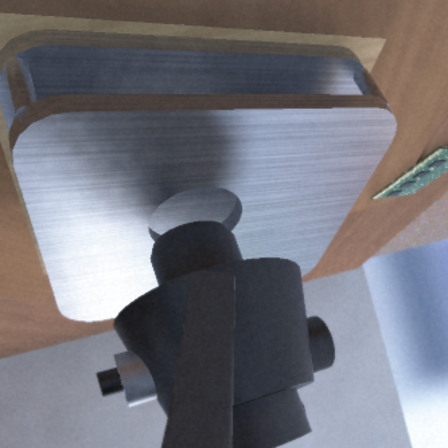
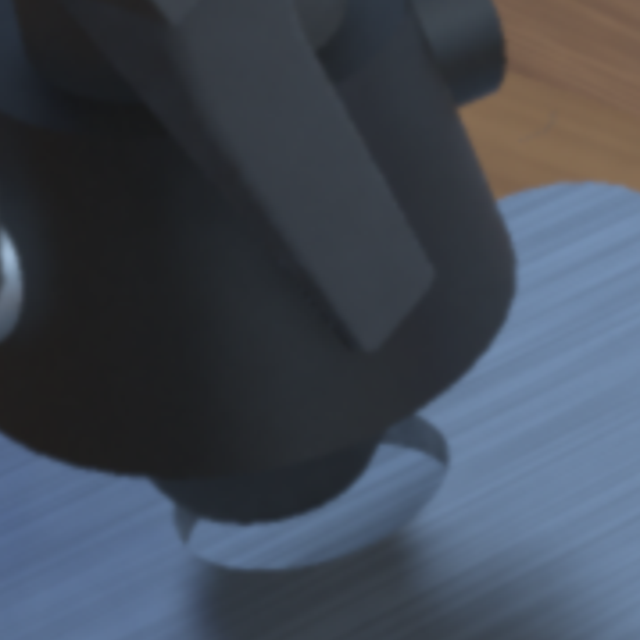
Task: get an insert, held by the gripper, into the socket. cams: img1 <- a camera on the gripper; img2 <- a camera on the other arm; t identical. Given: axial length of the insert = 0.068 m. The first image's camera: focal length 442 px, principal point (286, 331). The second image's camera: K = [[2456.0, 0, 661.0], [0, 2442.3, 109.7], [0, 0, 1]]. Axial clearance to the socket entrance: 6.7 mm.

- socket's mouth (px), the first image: (196, 221)
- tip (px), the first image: (190, 240)
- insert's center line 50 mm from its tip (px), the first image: (241, 391)
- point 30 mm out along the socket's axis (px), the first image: (227, 300)
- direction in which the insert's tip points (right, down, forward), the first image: [-0.34, -0.92, 0.17]
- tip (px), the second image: (266, 450)
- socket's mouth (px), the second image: (311, 483)
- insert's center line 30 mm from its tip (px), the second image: (224, 224)
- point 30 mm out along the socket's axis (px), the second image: (246, 248)
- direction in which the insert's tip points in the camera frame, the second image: [0.06, 0.84, 0.54]
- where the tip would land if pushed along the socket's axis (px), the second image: (281, 501)
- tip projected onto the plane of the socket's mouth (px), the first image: (184, 223)
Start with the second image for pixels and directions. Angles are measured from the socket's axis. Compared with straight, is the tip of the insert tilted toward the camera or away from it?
The tip is tilted 8° away from the camera.
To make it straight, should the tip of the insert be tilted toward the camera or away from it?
The tip should be tilted 8° toward the camera.
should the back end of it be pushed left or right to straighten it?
left
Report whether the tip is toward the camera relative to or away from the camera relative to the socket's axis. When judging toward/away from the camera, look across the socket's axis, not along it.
toward
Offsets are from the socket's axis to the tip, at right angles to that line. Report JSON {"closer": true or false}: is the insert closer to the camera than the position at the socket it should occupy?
{"closer": true}
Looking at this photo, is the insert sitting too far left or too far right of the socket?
It's sitting too far left.
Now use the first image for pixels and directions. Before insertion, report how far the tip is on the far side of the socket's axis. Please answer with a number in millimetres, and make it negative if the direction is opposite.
-0.7
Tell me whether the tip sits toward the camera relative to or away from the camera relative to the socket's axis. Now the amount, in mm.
toward, 0.7 mm
